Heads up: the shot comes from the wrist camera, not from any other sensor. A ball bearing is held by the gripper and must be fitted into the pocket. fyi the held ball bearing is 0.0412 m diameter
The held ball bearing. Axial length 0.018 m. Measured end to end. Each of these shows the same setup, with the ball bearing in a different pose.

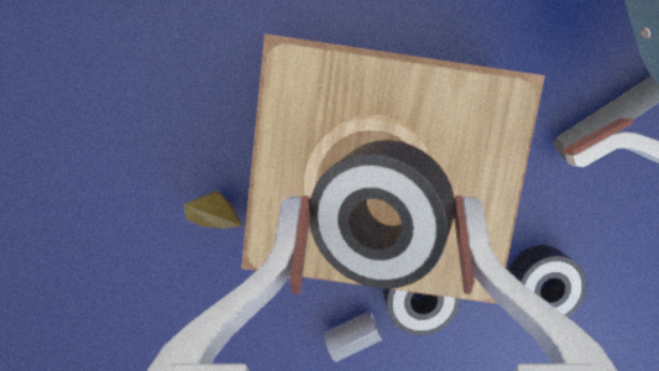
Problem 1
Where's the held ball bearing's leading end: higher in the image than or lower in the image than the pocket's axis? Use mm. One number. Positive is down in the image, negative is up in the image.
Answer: -0.1

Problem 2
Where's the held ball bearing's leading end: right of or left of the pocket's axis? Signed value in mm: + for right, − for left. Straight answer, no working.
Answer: +6.8

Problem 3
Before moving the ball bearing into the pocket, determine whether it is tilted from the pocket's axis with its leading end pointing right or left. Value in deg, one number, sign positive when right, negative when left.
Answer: +16

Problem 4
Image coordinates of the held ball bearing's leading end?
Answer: (390, 202)

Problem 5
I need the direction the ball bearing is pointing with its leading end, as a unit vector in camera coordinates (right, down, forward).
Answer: [0.27, -0.28, 0.92]

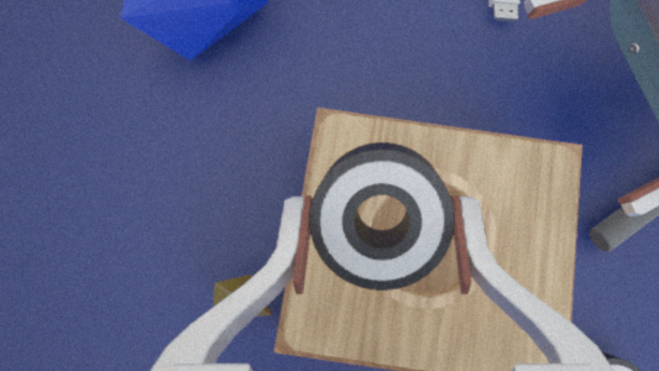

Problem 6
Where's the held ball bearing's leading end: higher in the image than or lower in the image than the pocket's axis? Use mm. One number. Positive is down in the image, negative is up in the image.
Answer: -8.6

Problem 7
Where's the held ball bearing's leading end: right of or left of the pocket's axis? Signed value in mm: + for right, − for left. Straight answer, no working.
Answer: -16.6

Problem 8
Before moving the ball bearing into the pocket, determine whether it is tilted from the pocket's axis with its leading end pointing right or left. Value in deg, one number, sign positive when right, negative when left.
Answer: +1

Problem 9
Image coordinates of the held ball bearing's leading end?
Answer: (382, 206)

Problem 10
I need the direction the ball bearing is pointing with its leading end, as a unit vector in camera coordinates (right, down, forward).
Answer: [0.00, -0.17, 0.99]

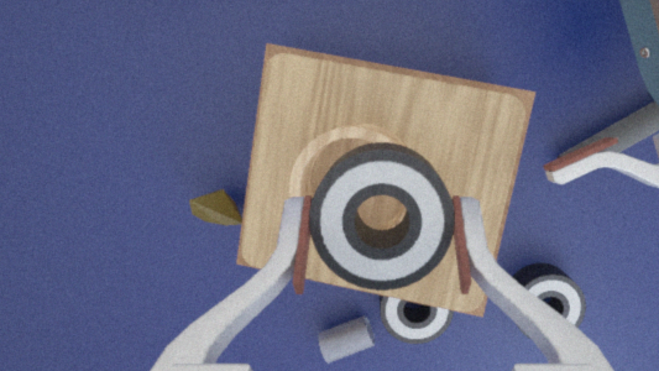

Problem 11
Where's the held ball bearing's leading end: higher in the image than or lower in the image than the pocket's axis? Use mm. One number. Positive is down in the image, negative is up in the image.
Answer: -1.8

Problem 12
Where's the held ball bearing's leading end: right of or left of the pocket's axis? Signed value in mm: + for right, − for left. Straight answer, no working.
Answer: +14.4

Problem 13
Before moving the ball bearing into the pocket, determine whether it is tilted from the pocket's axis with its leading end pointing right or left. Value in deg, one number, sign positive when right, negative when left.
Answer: -6

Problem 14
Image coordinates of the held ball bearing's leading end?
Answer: (382, 206)

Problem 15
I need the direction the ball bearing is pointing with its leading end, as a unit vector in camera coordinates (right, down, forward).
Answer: [0.00, -0.17, 0.99]
